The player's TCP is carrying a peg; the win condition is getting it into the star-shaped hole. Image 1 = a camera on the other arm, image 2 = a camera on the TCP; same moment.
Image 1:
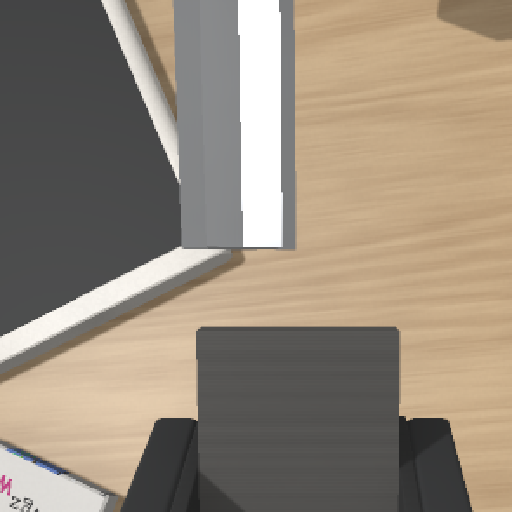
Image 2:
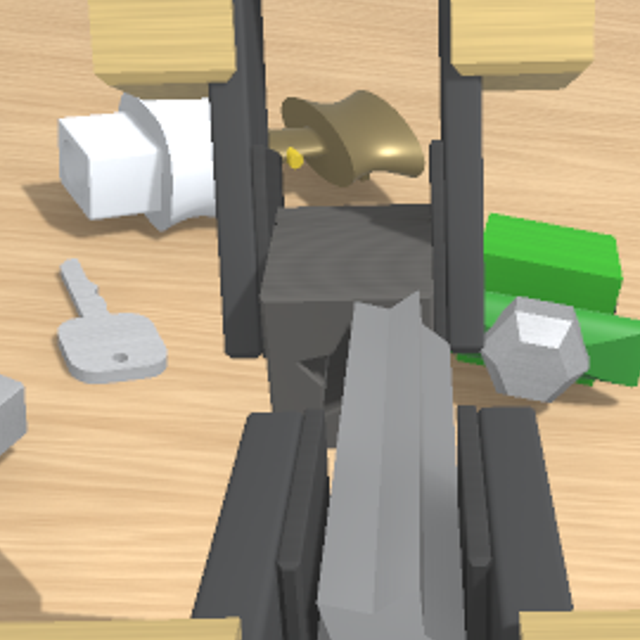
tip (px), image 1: (240, 248)
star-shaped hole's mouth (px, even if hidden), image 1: (301, 333)
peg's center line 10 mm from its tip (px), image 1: (238, 117)
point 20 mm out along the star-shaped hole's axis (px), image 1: (300, 102)
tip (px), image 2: (395, 337)
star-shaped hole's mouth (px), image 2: (351, 376)
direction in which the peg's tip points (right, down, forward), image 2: [0.00, -0.50, 0.87]
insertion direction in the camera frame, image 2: [-0.01, -0.60, 0.80]
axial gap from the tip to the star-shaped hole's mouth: 6 mm
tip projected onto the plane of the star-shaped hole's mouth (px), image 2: (396, 306)
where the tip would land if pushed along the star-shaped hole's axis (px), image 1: (241, 327)
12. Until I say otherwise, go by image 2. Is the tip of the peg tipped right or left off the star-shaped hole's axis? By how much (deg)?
right, 0.8°
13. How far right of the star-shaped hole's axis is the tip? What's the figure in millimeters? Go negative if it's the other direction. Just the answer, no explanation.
4
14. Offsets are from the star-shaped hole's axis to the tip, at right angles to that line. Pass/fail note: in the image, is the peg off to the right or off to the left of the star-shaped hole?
Off to the right
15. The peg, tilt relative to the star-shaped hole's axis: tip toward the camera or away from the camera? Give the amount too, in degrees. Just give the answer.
away, 7.0°
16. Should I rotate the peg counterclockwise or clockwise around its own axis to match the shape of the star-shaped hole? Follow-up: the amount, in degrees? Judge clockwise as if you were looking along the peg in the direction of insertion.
counterclockwise, 26.5°
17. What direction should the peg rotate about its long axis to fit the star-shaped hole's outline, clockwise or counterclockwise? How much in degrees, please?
counterclockwise, 26.5°
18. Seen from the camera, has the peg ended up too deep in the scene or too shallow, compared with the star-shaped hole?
Too shallow
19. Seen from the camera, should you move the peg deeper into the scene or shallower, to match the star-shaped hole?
Deeper
